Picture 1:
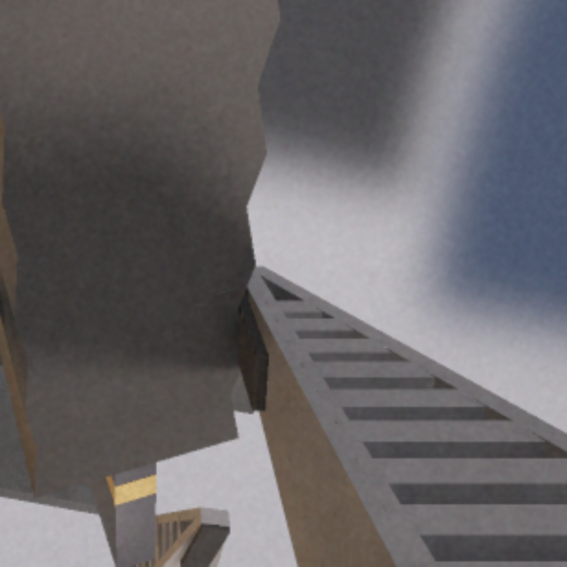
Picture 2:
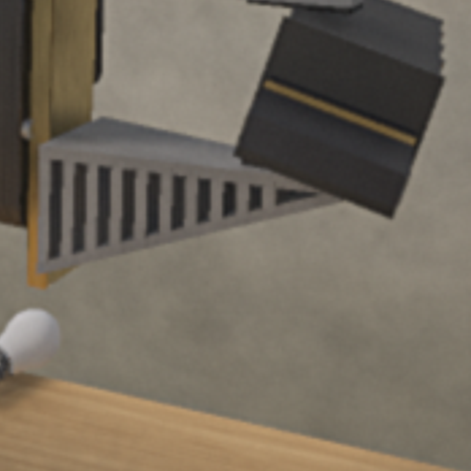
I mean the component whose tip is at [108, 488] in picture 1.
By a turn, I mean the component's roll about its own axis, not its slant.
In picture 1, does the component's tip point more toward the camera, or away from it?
Away
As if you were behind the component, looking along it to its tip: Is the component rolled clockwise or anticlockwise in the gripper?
Anticlockwise
